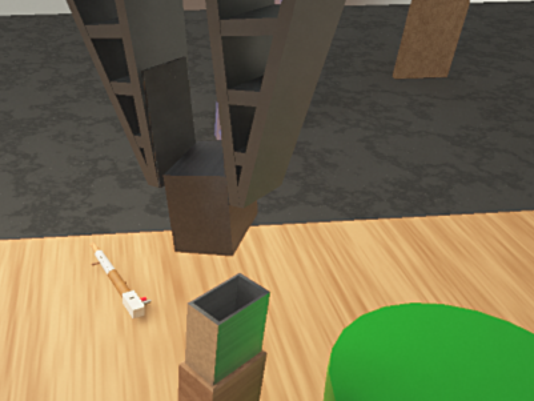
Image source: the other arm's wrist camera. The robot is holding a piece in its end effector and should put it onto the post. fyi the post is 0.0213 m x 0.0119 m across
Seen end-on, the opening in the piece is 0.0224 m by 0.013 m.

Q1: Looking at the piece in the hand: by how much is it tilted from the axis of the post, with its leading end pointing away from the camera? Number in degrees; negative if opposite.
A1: -6

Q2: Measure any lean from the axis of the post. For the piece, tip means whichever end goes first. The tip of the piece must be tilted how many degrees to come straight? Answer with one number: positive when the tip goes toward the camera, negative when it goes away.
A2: -6°

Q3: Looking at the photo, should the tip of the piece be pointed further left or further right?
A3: It should be pointed further left.

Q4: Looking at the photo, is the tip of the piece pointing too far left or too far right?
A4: It's pointing too far right.

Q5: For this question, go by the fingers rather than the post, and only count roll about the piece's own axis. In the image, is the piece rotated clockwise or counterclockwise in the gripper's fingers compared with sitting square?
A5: counterclockwise

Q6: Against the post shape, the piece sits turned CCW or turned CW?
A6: CCW

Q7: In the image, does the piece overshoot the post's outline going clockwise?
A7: No.

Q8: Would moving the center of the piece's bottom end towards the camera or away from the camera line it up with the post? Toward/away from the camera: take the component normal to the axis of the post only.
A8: Towards

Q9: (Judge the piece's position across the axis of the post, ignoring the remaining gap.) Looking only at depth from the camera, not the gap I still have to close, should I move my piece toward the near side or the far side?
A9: Toward the near side.

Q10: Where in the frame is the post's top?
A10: (229, 297)

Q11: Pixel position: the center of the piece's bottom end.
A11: (218, 232)

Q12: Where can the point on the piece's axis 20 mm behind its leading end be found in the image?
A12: (211, 164)

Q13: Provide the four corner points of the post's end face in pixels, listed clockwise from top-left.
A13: (187, 303), (239, 272), (270, 291), (218, 325)

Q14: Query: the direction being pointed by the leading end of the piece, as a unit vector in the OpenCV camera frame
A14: [0.15, 0.87, 0.48]

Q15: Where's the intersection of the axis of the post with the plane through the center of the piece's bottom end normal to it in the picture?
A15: (233, 254)

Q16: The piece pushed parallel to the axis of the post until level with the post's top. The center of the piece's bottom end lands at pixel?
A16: (214, 274)
